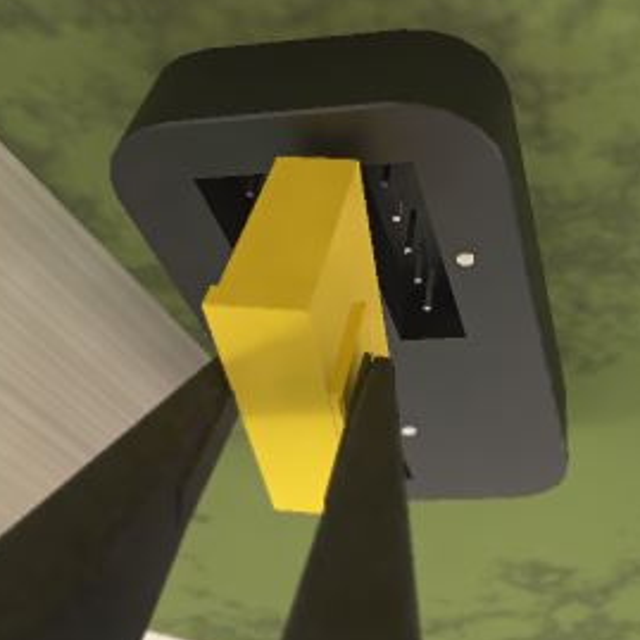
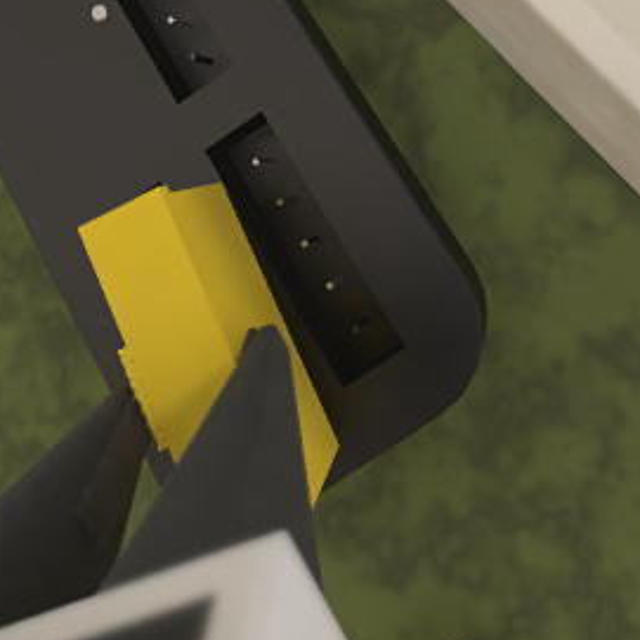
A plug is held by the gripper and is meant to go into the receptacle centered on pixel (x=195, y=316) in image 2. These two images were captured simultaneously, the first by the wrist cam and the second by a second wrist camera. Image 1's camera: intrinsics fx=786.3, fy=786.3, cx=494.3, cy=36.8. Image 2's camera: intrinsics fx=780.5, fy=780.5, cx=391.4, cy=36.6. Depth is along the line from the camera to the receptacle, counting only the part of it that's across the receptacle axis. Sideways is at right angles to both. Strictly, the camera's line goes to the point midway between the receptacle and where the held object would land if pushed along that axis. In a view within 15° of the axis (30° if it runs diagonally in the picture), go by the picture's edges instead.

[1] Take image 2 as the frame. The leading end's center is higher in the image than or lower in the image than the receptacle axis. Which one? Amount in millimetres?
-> 3.9 mm lower
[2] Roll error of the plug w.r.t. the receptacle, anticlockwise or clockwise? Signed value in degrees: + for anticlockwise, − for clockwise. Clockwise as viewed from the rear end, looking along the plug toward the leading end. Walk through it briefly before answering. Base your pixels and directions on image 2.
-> Across its leading end, its midline runs from (191, 197) to (306, 460)
Matched to the receptacle, that would run from (176, 206) to (322, 451)
So it's rolled about 7° clockwise
Answer: -7
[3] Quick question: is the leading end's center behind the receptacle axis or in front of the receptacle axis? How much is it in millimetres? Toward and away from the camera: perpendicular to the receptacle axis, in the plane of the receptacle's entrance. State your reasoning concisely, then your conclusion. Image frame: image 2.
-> Image 2: leading end at (247, 325), receptacle at (195, 316)
Image 1: leading end at (339, 263), receptacle at (406, 261)
Let g be the gap along the axis, d the offset away from image 2's camera, and s the offset downward in image 2
s ≈ 3.9 mm
In image 2 it looks -4.9 mm out along the axis: 0.43 g + 0.9 d - 0.04 s = -4.9
In image 1 it looks 1.2 mm out along the axis: 0.81 g - 0.13 d - 0.57 s = 1.2
Solving: g = 3.1 mm, d = -6.8 mm
Answer: 6.8 mm in front
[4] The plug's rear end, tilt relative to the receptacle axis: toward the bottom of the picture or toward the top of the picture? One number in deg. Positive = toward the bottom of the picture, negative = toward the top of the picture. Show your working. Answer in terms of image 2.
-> Leading end at (247, 325)
10 mm back along its center line: (220, 349)
If it were straight, that would be at (214, 345)
The difference has a component of 5.9 px toward the bottom of the picture
At about 9.77 px/mm, that's 5.9 / 9.77 = 0.6 mm
Its rear end leans asin(0.6 / 10) = 3° that way, so its leading end points toward the top of the picture
Answer: 3
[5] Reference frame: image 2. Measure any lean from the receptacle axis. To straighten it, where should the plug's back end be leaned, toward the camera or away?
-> It should be leaned away from the camera.
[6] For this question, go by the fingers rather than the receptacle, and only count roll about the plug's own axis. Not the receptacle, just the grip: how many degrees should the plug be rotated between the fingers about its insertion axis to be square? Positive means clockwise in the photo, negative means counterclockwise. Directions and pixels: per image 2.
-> 5°
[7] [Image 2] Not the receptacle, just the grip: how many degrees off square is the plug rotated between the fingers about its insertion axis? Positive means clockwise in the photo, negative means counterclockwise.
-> -5°
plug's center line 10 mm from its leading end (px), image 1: (315, 339)
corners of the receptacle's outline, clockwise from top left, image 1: (331, 168), (412, 161), (466, 337), (400, 340)
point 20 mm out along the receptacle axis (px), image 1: (380, 427)
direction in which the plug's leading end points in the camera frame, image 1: [0.09, -0.56, 0.82]
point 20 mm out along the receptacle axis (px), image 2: (112, 357)
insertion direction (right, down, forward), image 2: [0.17, 0.15, 0.97]
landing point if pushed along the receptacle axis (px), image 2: (256, 319)
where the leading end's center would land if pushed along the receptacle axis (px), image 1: (344, 241)
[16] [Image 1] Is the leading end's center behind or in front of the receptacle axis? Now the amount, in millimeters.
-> 1.9 mm in front
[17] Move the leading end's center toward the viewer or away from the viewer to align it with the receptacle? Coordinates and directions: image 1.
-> away
